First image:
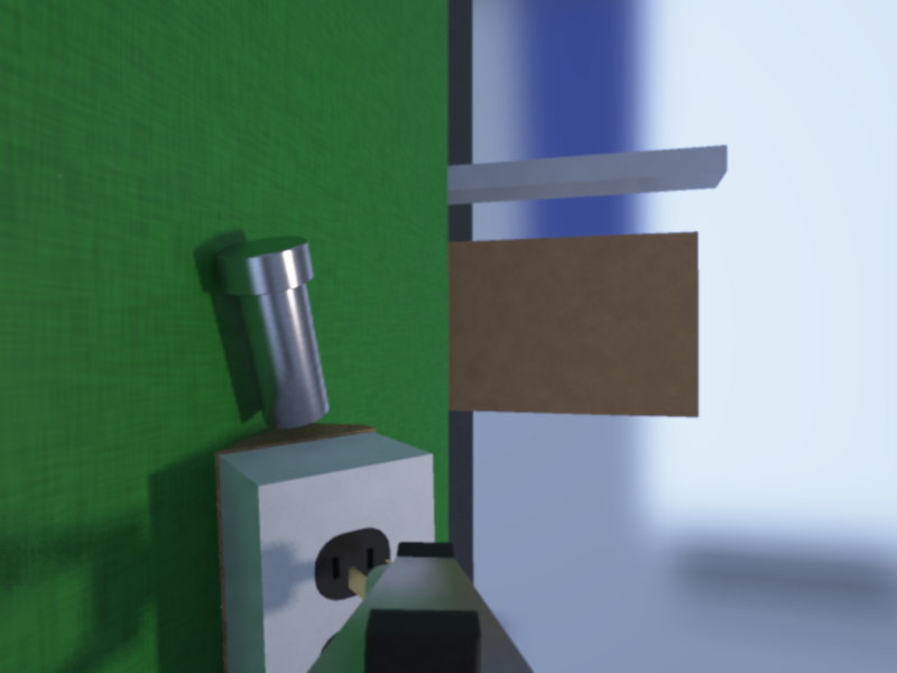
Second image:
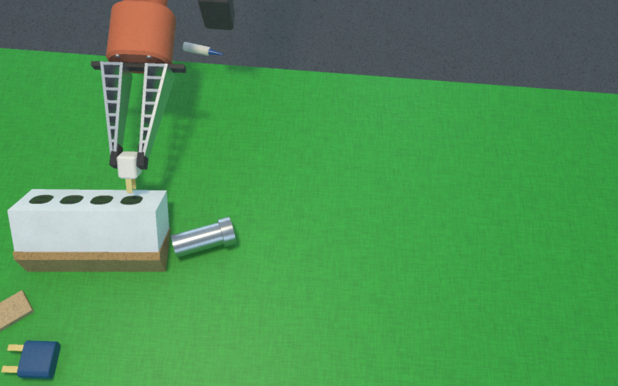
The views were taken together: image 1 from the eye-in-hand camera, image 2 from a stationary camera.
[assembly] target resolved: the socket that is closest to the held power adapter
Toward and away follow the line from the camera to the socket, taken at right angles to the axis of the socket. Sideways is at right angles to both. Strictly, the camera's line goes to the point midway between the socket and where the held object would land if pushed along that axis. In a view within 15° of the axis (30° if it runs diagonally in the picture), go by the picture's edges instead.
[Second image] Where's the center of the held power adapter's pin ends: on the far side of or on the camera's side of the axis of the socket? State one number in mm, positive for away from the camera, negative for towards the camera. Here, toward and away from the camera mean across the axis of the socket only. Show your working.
The second image: leading end at x=131, y=191, socket at x=131, y=200
The first image: leading end at x=368, y=572, socket at x=354, y=563
Let g be the gap along the axis, d the offset away from the second image's camera, and s the offset to the right in the second image
s ≈ 0.7 mm
In the second image it looks 10.0 mm out along the axis: 0.93 g + 0.36 d = 10.0
In the first image it looks -0.6 mm across the axis (down is positive): 0.88 d - 0.48 s = -0.6
Solving: g = 10.9 mm, d = -0.3 mm
So: -0.3
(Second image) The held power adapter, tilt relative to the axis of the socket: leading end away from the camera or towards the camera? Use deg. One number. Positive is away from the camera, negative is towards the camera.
0
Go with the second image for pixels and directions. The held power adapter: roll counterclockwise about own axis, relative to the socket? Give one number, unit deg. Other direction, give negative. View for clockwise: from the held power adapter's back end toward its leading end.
-4
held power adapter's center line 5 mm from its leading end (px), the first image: x=375, y=578
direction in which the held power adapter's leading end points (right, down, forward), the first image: [-0.56, -0.04, 0.83]
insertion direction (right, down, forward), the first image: [-0.56, -0.04, 0.83]
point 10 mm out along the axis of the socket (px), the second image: x=130, y=191
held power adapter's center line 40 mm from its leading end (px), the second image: x=128, y=156
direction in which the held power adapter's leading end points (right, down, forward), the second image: [-0.03, 0.93, 0.36]
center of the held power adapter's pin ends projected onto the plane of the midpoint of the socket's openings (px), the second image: x=132, y=200
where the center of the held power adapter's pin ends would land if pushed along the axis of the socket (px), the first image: x=354, y=561
